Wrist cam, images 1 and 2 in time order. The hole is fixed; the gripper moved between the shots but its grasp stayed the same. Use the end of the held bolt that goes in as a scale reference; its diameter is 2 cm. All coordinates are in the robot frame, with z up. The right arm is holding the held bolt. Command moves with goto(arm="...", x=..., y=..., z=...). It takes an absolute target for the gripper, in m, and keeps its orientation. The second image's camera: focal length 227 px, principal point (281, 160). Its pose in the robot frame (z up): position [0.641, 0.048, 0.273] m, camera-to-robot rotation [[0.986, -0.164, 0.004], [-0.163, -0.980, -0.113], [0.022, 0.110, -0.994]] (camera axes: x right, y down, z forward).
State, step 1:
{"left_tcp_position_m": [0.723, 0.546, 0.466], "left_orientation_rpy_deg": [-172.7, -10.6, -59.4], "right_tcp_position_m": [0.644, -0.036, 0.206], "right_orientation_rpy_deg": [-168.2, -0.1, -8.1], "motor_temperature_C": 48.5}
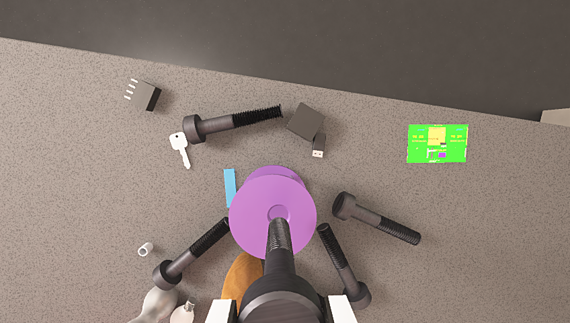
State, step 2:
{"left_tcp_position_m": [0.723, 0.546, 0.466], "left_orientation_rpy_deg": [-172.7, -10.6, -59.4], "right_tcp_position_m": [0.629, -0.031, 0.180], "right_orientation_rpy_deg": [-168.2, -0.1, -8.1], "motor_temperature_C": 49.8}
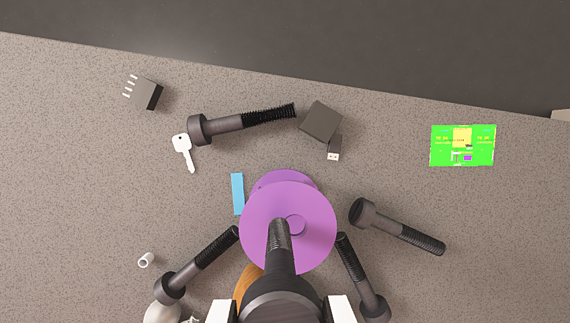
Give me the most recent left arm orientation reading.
[-172.7, -10.6, -59.4]

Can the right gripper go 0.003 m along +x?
goto(arm="right", x=0.632, y=-0.031, z=0.180)
